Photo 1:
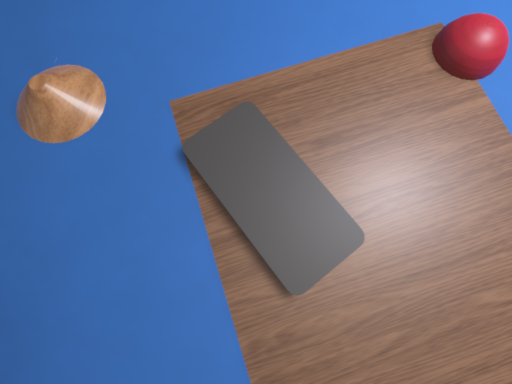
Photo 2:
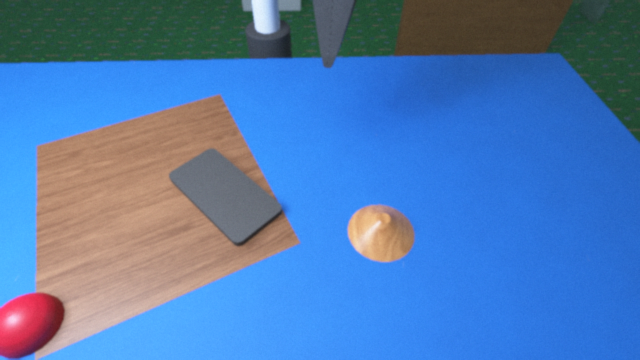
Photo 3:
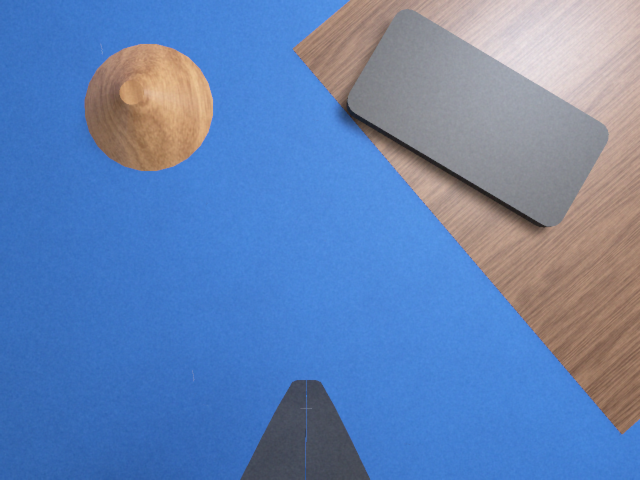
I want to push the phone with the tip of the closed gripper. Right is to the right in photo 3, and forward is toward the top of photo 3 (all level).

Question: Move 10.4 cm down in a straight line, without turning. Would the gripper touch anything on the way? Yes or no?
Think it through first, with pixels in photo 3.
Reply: Path of the gripper's tip: (306, 383) to (307, 332)
Height above the table: 12.3 cm to 1.9 cm
Nothing is in the way.
Answer: No
